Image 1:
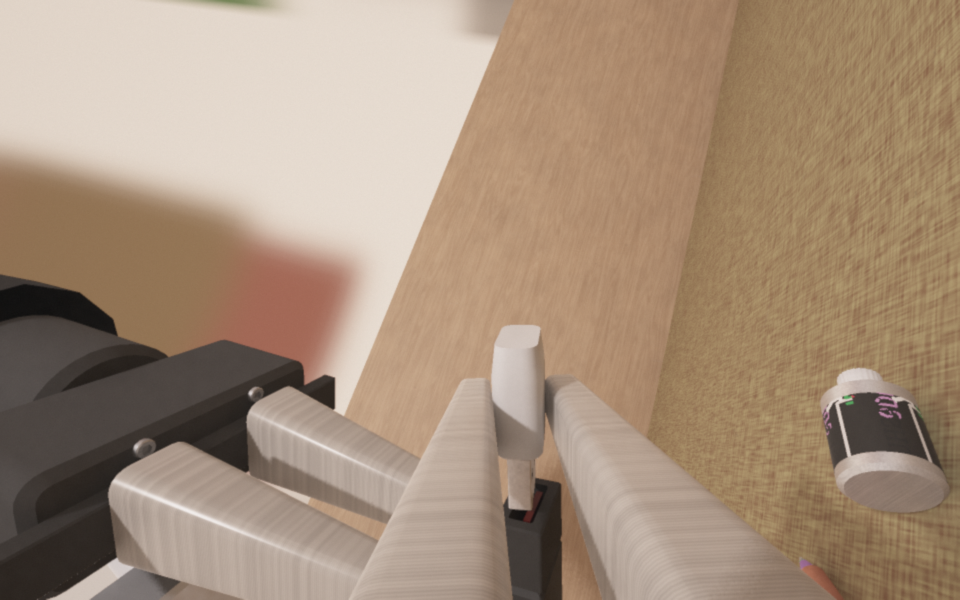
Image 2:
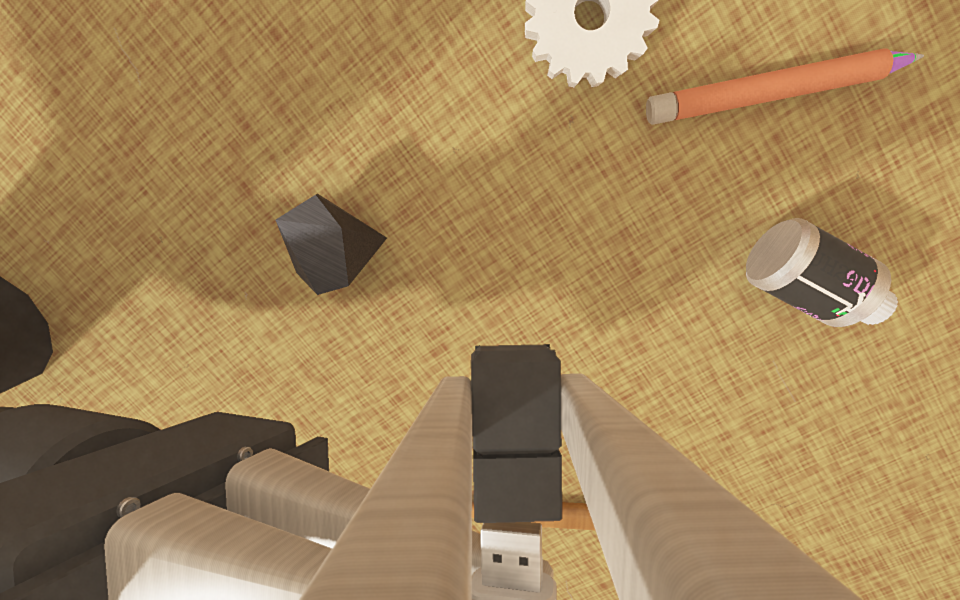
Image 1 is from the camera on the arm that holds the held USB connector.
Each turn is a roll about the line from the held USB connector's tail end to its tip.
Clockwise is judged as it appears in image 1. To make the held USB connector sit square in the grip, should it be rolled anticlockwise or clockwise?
Anticlockwise
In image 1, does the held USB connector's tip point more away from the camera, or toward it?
Away
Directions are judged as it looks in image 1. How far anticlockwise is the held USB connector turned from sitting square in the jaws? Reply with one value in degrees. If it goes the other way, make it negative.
-11.0
